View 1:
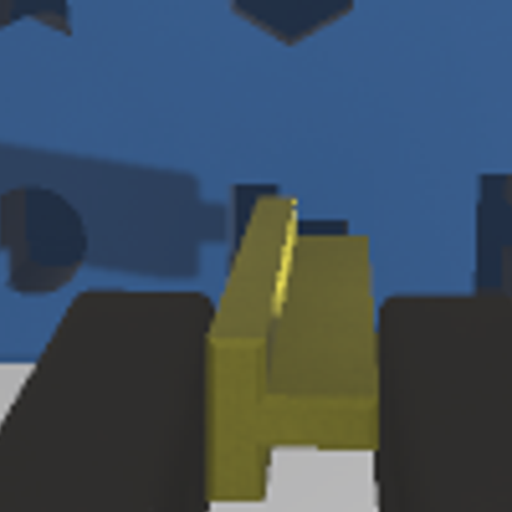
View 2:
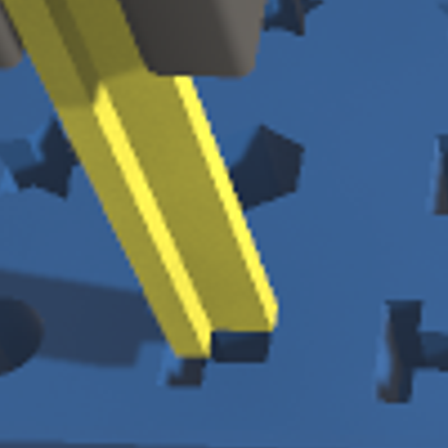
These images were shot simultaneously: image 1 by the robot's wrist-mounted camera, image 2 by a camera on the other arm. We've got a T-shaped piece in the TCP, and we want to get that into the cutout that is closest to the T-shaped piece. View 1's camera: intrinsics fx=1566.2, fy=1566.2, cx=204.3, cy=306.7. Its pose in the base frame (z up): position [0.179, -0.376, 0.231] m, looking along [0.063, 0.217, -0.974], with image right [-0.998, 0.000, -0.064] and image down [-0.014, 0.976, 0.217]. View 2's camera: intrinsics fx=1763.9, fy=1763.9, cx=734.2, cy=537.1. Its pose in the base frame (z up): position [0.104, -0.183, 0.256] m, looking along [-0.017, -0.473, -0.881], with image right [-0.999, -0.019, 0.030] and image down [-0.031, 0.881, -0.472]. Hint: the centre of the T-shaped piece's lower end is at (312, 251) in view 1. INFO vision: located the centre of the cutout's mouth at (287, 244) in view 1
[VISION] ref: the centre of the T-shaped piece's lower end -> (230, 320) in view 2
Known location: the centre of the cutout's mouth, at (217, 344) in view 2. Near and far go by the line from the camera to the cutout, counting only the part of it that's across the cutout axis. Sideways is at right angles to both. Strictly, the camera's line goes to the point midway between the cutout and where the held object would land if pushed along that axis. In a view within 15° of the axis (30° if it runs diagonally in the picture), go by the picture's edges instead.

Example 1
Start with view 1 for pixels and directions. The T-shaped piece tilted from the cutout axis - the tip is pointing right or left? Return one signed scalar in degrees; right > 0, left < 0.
1
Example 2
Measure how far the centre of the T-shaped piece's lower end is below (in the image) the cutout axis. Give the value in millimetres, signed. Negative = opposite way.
-0.2
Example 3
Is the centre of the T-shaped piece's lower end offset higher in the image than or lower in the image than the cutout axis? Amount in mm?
higher, 0.2 mm
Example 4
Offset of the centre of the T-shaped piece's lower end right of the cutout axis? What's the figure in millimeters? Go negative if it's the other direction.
3.3
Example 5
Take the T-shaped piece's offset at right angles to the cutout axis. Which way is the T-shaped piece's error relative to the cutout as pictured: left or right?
Right
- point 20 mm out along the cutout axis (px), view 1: (285, 273)
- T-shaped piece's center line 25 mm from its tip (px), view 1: (308, 291)
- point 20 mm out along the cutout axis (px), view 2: (186, 266)
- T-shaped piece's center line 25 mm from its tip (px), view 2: (186, 218)
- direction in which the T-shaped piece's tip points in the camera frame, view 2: [-0.01, 0.47, 0.88]
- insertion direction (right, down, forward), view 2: [-0.03, 0.47, 0.88]
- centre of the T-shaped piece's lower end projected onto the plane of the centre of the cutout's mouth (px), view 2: (239, 344)
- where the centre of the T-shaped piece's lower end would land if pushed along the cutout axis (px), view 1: (312, 242)
